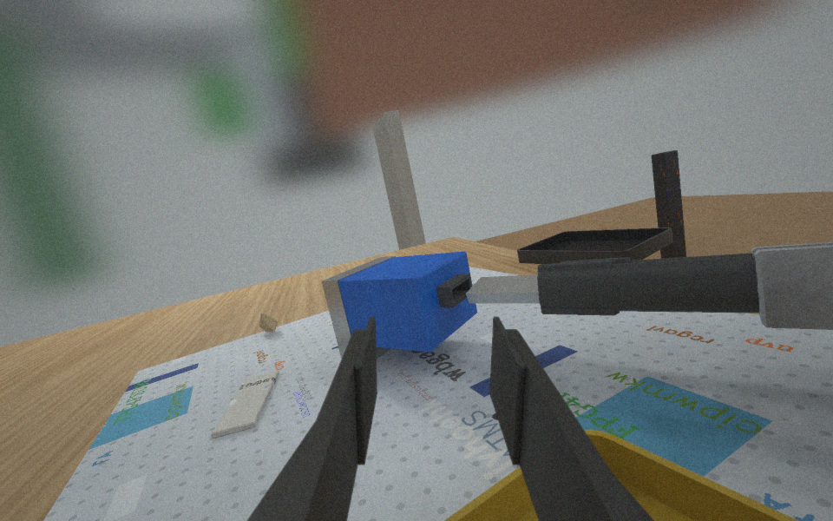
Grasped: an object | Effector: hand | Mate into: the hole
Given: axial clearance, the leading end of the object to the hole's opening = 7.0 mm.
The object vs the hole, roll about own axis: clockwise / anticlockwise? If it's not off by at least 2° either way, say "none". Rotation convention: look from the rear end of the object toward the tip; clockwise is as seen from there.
anticlockwise

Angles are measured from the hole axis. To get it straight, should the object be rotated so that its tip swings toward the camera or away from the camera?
Toward the camera

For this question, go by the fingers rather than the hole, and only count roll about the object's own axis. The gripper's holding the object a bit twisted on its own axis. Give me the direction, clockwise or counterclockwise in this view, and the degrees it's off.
Counterclockwise, 23°

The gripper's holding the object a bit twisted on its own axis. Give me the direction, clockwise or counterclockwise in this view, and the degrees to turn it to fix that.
Clockwise, 23°
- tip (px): [474, 289]
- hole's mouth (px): [462, 290]
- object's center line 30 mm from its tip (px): [527, 288]
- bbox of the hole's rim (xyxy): [452, 278, 471, 302]
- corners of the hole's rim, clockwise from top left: [452, 289], [468, 278], [471, 290], [454, 302]
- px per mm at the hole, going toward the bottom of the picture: 1.8
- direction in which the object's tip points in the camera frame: [-0.77, 0.07, 0.64]
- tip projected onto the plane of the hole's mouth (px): [463, 290]
